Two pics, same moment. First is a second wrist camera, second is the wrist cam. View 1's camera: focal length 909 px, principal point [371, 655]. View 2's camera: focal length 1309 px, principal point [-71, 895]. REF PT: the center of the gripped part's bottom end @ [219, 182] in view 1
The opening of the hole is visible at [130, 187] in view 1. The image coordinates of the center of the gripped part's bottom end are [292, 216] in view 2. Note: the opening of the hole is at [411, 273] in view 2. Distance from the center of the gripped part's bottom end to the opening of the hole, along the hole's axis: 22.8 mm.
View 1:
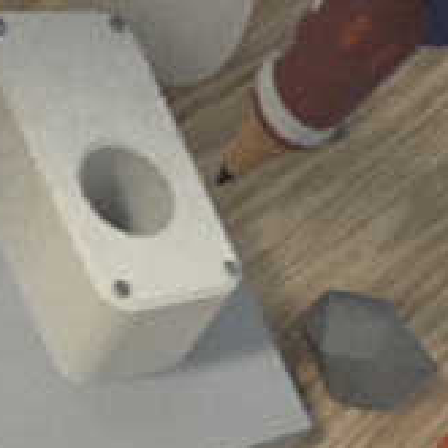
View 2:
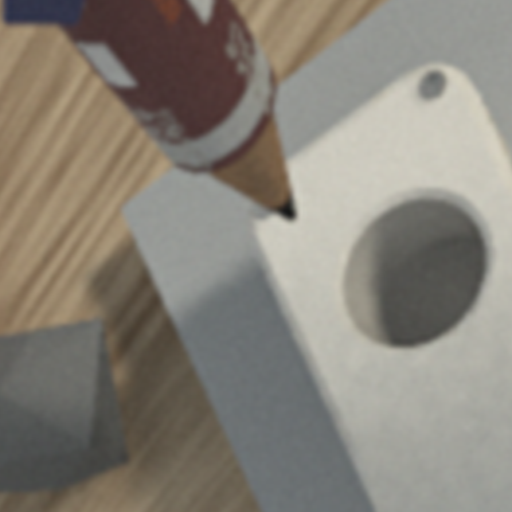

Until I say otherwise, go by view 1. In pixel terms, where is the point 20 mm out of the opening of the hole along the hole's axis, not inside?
[153, 139]

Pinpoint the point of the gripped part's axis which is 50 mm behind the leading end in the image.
[312, 83]

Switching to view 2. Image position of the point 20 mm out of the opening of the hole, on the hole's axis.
[388, 254]

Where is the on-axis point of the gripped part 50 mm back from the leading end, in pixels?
[192, 75]

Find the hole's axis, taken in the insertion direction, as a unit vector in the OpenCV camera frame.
[0.51, -0.23, 0.83]

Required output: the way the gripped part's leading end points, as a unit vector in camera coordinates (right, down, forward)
[0.53, -0.03, 0.85]

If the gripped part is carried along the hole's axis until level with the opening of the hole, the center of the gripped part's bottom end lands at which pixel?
[324, 239]

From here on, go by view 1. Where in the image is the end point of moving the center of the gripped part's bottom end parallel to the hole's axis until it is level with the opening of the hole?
[189, 232]

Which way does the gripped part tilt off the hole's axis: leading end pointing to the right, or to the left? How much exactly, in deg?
Left, 6°

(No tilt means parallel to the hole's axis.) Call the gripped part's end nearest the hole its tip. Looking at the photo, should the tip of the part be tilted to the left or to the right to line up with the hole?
To the right.

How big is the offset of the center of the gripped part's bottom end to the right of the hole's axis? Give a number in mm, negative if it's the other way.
18

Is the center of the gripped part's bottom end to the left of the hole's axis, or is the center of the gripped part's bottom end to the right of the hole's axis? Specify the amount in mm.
Right, 18 mm

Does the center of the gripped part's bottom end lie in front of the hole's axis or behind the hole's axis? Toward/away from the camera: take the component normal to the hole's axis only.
In front

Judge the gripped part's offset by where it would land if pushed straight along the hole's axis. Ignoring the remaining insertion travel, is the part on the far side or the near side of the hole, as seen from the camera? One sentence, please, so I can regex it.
It is on the near side.

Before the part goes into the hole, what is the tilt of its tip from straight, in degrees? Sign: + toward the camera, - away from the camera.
-10°

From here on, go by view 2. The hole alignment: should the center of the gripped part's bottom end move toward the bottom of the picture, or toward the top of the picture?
Down

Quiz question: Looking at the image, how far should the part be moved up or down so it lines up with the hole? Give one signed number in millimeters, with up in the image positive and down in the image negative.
-7 mm
